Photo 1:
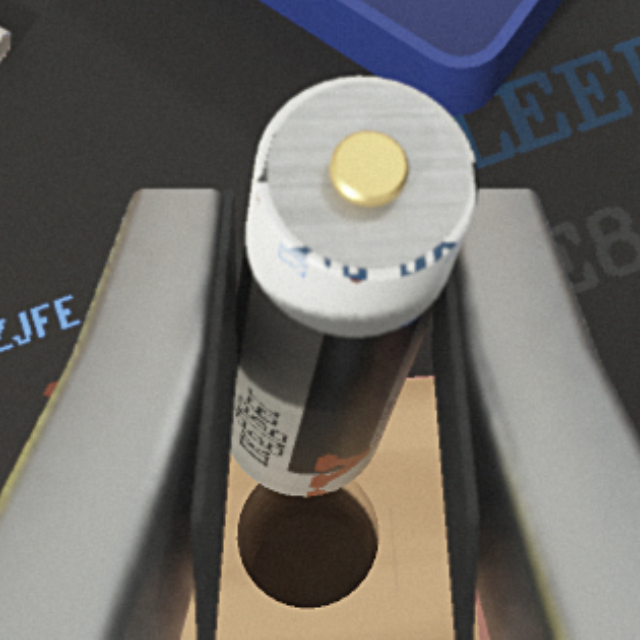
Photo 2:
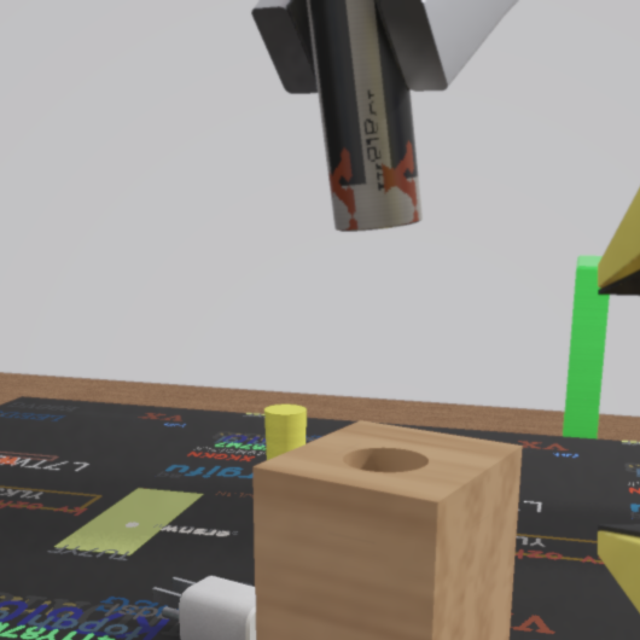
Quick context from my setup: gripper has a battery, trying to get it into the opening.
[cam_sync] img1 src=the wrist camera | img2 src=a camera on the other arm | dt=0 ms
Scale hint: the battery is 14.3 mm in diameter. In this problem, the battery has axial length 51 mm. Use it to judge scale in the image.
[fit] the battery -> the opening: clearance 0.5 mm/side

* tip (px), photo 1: [302, 416]
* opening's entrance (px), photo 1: [308, 534]
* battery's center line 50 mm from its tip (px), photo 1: [368, 172]
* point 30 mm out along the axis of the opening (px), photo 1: [303, 482]
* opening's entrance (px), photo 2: [385, 459]
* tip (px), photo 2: [379, 226]
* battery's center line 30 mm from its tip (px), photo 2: [356, 23]
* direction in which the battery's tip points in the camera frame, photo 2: [0.11, 0.94, 0.32]
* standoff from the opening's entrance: 40.2 mm
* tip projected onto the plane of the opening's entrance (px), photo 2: [374, 464]
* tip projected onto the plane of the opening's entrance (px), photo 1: [308, 497]

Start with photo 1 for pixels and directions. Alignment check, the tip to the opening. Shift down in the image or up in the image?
down

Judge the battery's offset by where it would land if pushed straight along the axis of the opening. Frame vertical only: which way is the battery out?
Toward the top

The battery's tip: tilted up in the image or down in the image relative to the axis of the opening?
down

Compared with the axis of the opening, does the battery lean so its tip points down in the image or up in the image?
down

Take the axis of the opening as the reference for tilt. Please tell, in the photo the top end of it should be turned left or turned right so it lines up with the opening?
left

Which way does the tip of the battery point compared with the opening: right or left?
Left

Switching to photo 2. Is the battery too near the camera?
Yes

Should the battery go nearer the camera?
No
